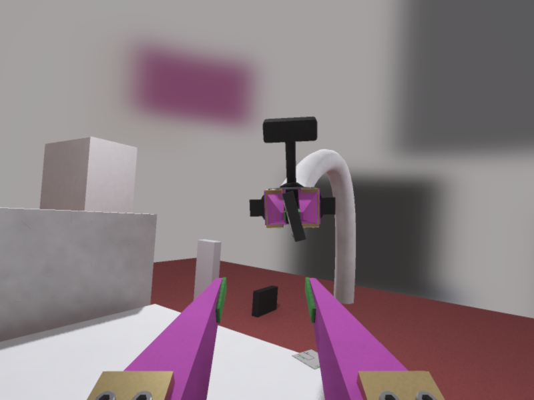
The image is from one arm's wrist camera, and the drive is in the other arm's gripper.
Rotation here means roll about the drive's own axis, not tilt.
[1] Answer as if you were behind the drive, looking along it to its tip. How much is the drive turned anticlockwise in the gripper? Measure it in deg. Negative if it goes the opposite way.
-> -13.6

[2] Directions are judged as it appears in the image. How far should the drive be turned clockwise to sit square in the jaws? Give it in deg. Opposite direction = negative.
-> 13.6

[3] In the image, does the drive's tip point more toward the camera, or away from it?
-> Toward
